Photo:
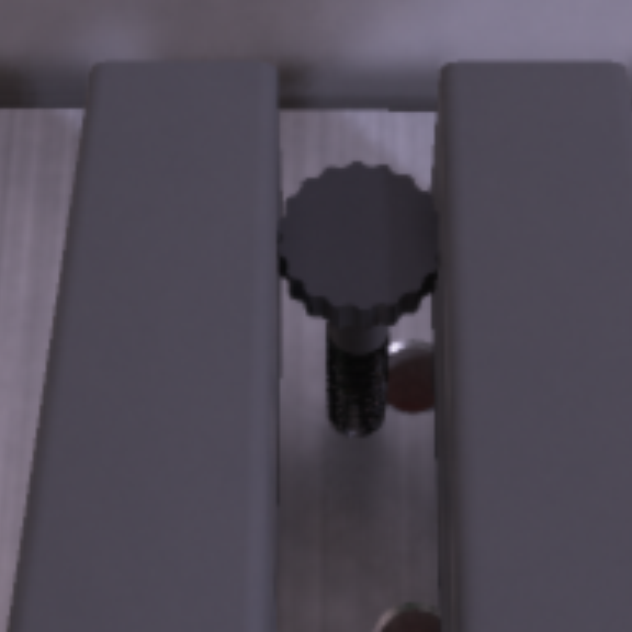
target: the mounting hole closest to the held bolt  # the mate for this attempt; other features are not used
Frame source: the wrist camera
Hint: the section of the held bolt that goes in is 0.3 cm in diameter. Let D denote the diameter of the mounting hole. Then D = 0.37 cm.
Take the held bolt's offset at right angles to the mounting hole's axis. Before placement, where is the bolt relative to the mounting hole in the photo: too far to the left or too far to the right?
It's too far to the left.
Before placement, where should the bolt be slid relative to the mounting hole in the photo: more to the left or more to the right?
It should be slid more to the right.
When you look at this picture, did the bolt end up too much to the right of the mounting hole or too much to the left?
left
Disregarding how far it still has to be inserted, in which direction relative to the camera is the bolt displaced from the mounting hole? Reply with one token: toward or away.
toward
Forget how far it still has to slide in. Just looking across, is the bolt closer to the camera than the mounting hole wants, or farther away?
closer
